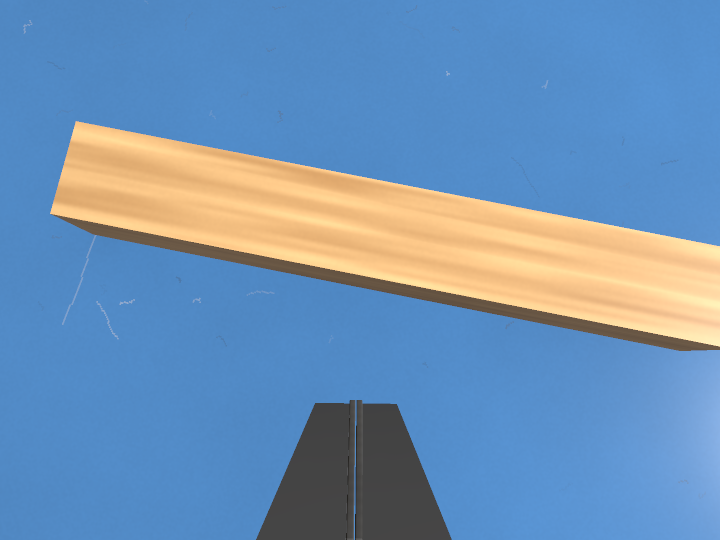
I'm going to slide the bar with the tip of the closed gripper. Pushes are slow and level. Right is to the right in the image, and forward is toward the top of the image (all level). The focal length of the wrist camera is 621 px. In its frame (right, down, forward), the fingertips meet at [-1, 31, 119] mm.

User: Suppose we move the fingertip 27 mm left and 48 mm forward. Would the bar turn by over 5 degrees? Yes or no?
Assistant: Yes
